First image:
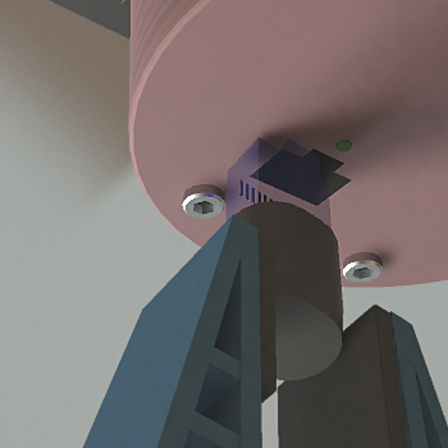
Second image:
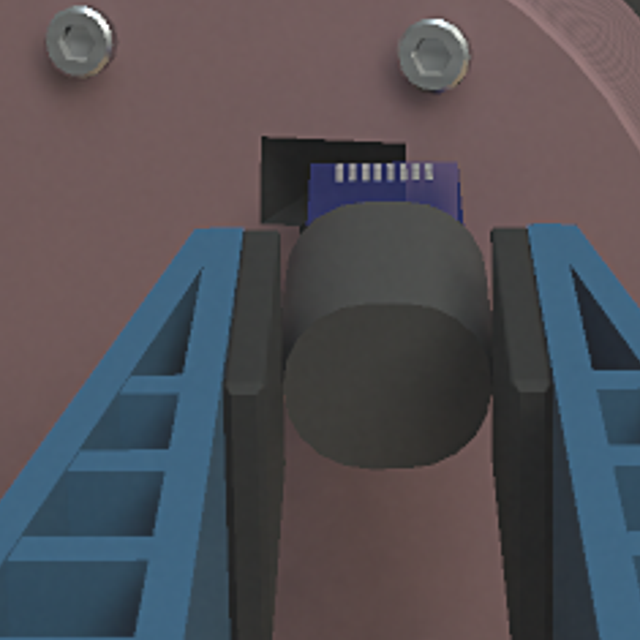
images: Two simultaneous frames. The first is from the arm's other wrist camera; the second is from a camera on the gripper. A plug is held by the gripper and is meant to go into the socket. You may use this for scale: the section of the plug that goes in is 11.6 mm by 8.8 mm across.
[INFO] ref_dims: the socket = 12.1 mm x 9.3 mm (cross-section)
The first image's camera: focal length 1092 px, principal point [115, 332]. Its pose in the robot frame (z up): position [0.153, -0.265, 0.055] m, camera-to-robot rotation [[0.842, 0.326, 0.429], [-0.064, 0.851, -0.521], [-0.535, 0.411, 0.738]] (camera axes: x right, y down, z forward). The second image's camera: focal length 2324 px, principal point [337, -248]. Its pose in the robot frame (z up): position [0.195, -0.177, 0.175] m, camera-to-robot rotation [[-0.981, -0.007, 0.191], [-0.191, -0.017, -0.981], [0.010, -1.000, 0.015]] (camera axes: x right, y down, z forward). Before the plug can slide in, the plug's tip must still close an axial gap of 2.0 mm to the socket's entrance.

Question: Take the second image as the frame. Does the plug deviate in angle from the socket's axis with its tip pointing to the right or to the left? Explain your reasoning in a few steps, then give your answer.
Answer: Tip at [384, 200]
30 mm back along its center line: [387, 372]
If it were straight, that would be at [284, 277]
The difference has a component of 97.6 px to the right
At about 14.5 px/mm, that's 97.6 / 14.5 = 6.7 mm
Its rear end leans asin(6.7 / 30) = 13° that way, so its tip points to the left
=> Left
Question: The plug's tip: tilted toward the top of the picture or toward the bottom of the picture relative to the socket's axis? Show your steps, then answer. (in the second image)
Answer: Tip at [384, 200]
30 mm back along its center line: [387, 372]
If it were straight, that would be at [284, 277]
The difference has a component of 95.1 px toward the bottom of the picture
At about 15.0 px/mm, that's 95.1 / 15.0 = 6.3 mm
Its rear end leans asin(6.3 / 30) = 12° that way, so its tip points toward the top of the picture
=> Up
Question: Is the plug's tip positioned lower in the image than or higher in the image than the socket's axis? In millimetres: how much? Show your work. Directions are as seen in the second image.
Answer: Tip at [384, 200], socket at [332, 184]
Gap along the axis ≈ 2.0 mm
Pushed straight in, it lands at [390, 196]
Its miss has a component of 10.1 px toward the bottom of the picture
Scale that way ≈ 12.44 px/mm
Offset = 10.1 / 12.44 = 0.8 mm
=> 0.8 mm lower
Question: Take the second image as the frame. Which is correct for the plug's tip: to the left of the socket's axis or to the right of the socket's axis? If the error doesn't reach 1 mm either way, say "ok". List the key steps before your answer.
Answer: Tip at [384, 200], socket at [332, 184]
Gap along the axis ≈ 2.0 mm
Pushed straight in, it lands at [390, 196]
Its miss has a component of 58.0 px to the right
Scale that way ≈ 12.07 px/mm
Offset = 58.0 / 12.07 = 4.8 mm
=> Right
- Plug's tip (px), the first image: [277, 175]
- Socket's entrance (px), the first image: [300, 178]
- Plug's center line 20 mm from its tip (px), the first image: [279, 270]
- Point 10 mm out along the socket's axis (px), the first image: [305, 238]
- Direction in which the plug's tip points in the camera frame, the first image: [0.10, -0.68, 0.73]
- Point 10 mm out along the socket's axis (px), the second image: [300, 205]
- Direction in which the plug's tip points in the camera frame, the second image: [0.01, -0.19, 0.98]
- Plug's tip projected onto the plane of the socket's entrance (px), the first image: [276, 163]
